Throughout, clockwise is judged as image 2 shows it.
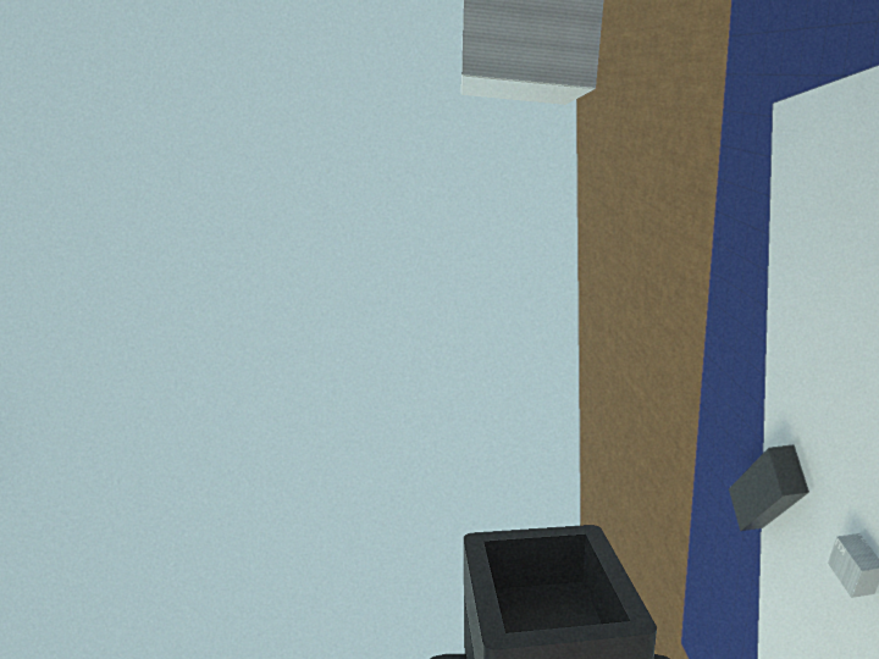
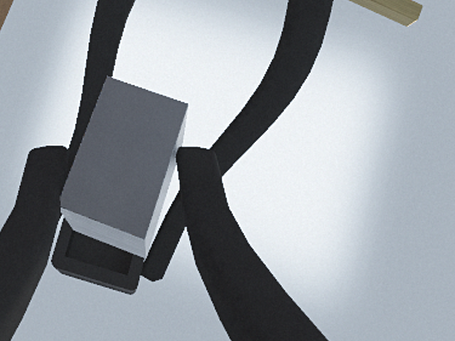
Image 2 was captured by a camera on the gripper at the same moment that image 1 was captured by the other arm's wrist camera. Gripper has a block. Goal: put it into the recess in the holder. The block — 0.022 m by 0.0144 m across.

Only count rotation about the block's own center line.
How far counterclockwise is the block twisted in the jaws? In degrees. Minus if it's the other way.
-20
